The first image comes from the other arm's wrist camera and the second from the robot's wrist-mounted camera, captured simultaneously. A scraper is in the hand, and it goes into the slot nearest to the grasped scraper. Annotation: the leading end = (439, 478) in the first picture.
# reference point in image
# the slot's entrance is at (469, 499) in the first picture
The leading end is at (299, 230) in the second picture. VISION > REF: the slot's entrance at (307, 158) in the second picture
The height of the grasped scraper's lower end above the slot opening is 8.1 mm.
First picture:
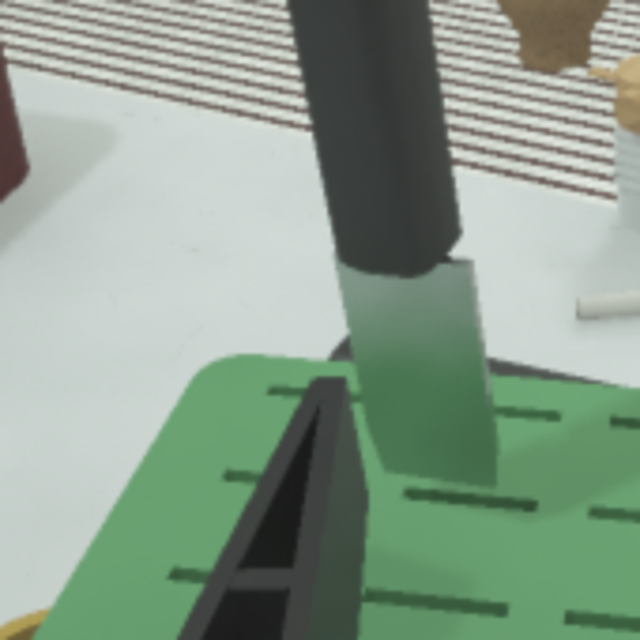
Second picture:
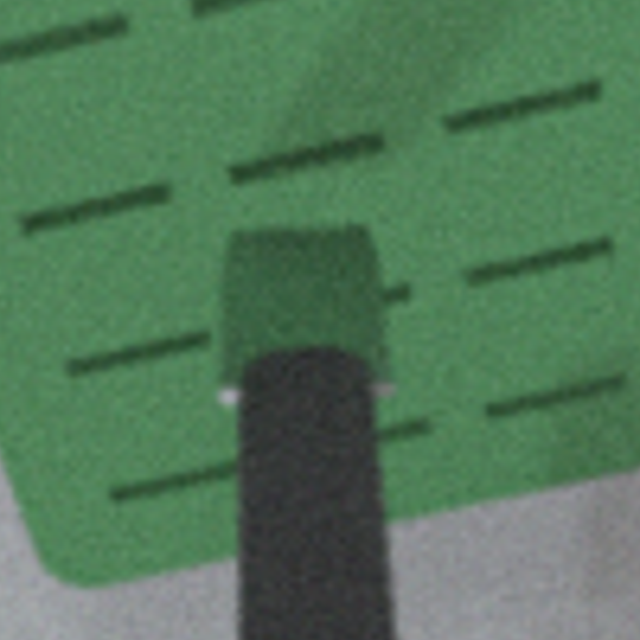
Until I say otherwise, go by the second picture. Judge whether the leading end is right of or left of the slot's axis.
Left

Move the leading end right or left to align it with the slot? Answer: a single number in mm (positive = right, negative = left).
2.9

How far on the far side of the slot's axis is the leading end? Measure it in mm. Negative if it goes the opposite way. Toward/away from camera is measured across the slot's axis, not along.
5.3

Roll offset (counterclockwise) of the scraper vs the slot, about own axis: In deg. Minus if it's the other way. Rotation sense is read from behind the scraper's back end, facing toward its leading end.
-9.7

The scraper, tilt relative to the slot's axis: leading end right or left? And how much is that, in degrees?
4.5° right
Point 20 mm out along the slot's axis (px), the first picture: (463, 392)
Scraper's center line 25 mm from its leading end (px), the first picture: (415, 335)
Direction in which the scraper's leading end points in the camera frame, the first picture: [0.09, 0.83, 0.56]
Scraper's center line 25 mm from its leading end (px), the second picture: (303, 333)
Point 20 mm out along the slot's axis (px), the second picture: (323, 231)
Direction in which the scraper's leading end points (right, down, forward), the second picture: [-0.01, -0.71, 0.71]
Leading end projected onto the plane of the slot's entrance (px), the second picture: (293, 201)
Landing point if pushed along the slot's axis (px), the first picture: (442, 520)

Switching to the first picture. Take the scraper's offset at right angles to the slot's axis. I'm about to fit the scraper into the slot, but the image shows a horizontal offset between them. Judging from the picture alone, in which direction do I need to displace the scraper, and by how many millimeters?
Right, 4.2 mm.

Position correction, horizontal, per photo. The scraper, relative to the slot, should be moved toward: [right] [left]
Right
